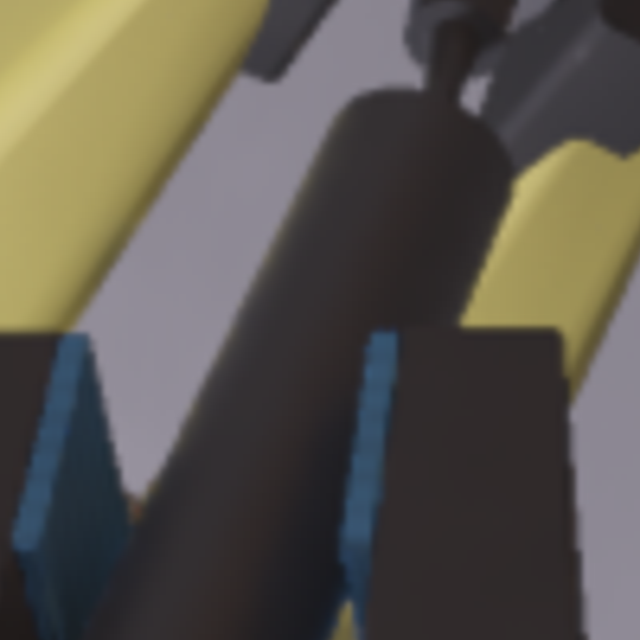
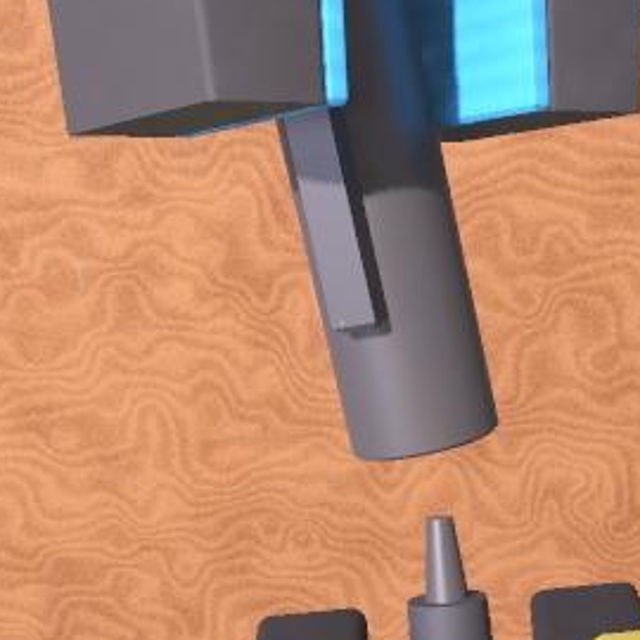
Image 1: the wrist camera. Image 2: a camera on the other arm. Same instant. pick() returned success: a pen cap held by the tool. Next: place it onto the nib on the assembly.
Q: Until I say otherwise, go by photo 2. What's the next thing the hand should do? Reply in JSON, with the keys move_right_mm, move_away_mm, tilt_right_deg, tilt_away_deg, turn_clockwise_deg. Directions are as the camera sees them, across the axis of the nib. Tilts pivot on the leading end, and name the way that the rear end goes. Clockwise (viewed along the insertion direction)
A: {"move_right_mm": 0.4, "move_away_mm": -0.6, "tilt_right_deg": 7, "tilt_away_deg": 5, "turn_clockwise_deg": 0}
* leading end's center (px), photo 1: (421, 161)
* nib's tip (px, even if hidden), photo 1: (438, 107)
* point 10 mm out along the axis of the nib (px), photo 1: (412, 217)
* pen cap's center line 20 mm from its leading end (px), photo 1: (314, 399)
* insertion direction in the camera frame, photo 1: [0.06, -0.71, 0.70]
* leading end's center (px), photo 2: (426, 440)
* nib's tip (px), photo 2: (439, 517)
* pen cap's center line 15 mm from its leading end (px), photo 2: (384, 248)
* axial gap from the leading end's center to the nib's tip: 5.9 mm
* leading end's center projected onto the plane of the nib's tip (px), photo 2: (433, 516)
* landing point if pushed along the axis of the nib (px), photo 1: (436, 97)
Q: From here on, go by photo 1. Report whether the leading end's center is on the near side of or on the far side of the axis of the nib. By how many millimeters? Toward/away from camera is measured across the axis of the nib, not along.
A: 0.7 mm to the near side
